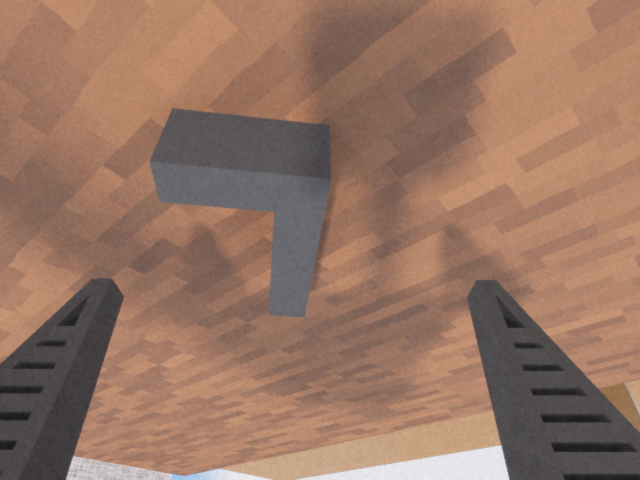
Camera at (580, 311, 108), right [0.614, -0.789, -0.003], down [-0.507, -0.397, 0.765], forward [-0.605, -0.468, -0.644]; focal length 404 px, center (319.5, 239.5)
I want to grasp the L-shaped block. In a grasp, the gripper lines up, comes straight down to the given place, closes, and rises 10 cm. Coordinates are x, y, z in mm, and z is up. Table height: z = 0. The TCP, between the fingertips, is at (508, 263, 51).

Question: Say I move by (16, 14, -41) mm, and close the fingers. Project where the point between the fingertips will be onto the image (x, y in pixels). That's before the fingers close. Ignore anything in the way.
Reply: (292, 124)

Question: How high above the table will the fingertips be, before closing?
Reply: 10 mm

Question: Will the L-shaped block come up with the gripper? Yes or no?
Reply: No
